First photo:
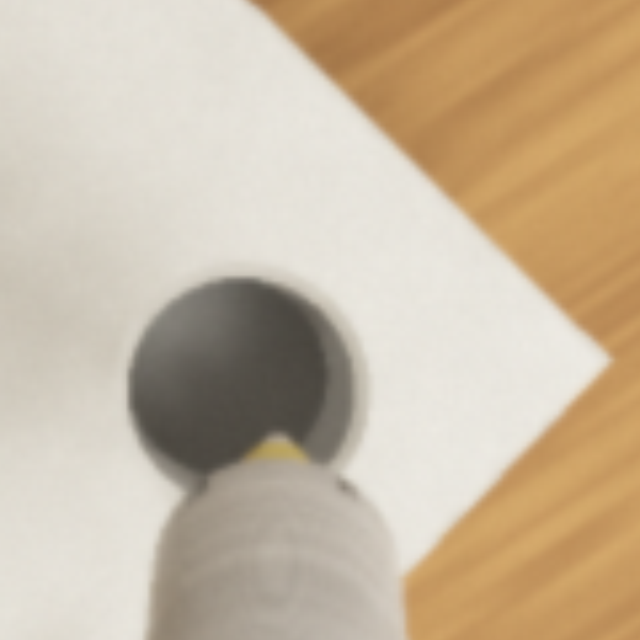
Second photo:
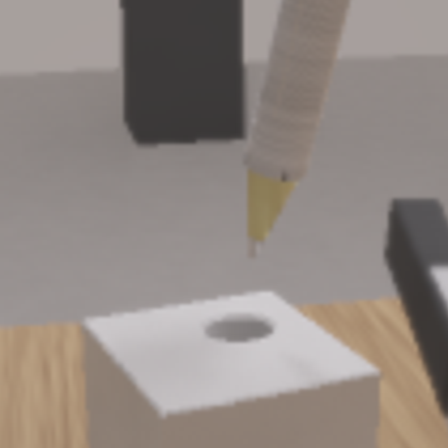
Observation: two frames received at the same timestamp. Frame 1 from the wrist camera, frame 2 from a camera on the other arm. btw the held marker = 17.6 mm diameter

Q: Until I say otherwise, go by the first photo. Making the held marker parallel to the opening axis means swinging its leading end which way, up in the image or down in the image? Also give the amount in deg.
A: Down, 15.4°

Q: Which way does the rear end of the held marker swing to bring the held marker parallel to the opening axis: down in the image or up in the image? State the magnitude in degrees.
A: Up, 15.4°

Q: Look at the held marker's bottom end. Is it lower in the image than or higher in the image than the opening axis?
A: Lower

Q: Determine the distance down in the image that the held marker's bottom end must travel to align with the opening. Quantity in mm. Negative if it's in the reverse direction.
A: -3.2

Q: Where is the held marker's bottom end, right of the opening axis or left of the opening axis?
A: Right

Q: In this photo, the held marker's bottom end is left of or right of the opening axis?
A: Right

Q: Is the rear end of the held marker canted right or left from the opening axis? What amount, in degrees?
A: Left, 2.9°
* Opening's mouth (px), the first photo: x=242, y=393
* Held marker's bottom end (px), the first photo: x=276, y=443
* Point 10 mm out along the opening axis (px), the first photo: x=246, y=398
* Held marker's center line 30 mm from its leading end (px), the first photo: x=276, y=581
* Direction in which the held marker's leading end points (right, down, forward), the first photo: [-0.01, -0.43, 0.90]
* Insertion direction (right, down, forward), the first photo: [-0.06, -0.17, 0.98]
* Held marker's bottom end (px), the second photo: x=251, y=258
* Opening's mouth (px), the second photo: x=238, y=326
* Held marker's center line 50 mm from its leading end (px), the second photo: x=292, y=95
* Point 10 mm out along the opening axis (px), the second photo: x=238, y=294
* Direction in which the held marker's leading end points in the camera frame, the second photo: [-0.18, 0.90, 0.40]
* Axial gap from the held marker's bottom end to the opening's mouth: 20.7 mm
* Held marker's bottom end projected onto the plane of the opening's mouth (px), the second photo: x=251, y=325
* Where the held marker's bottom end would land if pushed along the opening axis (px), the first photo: x=265, y=429
